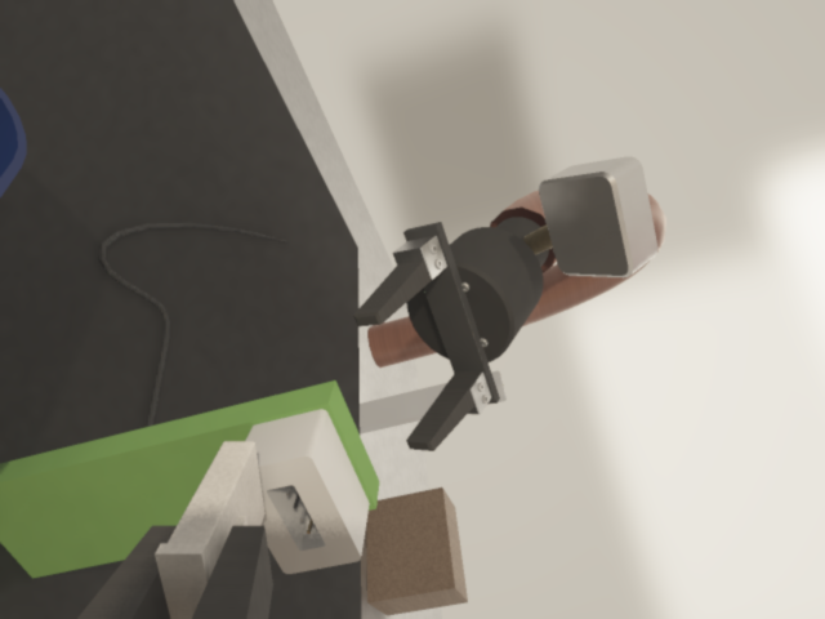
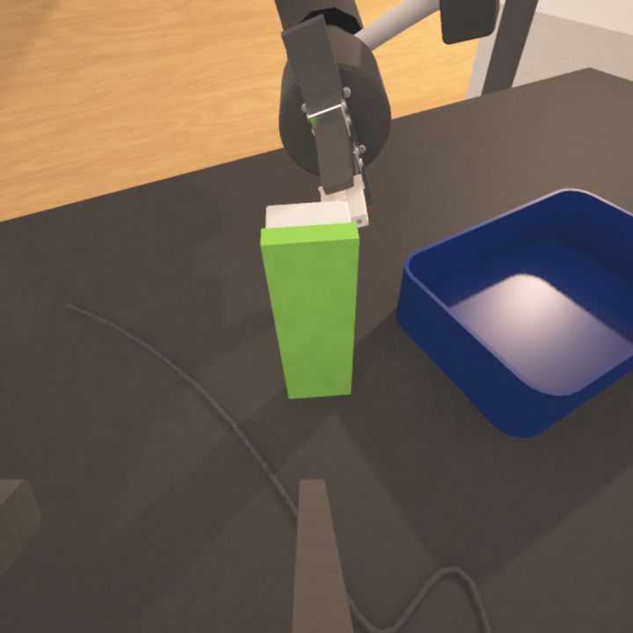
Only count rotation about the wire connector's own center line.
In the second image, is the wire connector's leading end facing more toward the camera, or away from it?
toward
